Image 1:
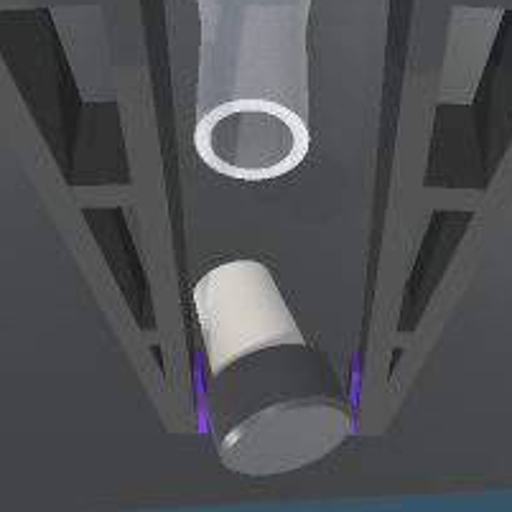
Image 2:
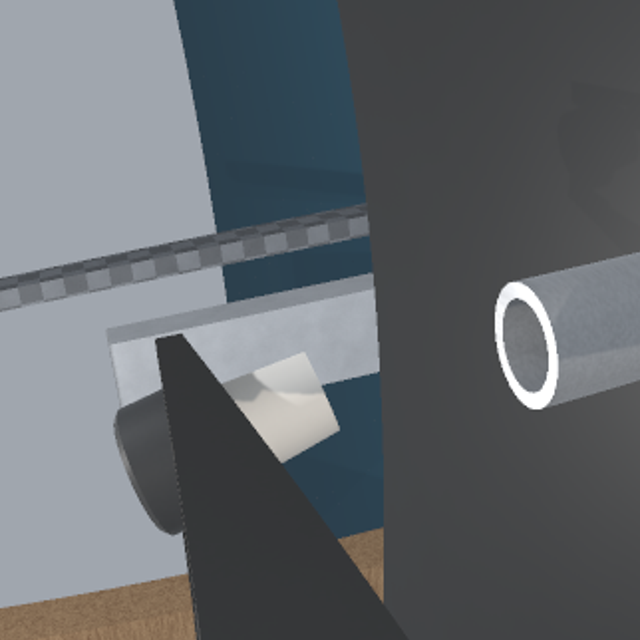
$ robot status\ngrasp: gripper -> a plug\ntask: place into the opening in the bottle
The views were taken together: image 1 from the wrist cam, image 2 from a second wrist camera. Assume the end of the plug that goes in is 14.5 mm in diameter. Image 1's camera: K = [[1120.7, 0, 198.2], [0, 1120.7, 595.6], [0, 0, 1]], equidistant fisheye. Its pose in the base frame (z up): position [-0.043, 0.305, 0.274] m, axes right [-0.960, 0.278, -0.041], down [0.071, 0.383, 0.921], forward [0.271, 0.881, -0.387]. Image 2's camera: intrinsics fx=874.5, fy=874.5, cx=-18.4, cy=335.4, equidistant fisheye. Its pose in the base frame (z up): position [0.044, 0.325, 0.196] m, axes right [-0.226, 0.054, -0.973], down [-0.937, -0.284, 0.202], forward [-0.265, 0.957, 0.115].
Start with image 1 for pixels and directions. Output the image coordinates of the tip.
[231, 286]
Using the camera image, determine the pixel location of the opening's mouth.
[251, 140]
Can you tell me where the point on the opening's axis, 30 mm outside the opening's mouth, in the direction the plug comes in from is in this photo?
[249, 269]
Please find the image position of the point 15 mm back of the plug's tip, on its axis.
[260, 363]
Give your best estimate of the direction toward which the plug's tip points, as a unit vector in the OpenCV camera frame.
[-0.27, -0.90, 0.35]
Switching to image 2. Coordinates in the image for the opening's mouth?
[524, 345]
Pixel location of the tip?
[322, 390]
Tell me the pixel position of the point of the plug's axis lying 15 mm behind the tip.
[227, 435]
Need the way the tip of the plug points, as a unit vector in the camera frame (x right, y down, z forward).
[0.85, -0.43, -0.29]
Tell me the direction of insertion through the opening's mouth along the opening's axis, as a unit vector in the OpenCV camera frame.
[0.97, -0.20, -0.12]
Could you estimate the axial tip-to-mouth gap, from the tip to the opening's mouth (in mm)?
35
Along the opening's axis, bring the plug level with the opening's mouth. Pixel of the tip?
[533, 339]
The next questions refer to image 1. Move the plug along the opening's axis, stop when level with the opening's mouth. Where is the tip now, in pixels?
[236, 130]
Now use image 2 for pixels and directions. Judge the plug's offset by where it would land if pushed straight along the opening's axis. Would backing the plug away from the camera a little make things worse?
No
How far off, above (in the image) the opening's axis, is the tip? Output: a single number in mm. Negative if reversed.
1
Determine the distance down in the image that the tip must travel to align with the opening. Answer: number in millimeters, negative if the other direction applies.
1
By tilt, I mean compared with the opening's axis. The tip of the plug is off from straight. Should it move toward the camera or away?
away
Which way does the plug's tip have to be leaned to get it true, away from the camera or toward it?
Away
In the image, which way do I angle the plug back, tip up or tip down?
Tip down
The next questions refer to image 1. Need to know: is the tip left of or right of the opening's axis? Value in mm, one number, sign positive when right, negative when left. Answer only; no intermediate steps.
-3
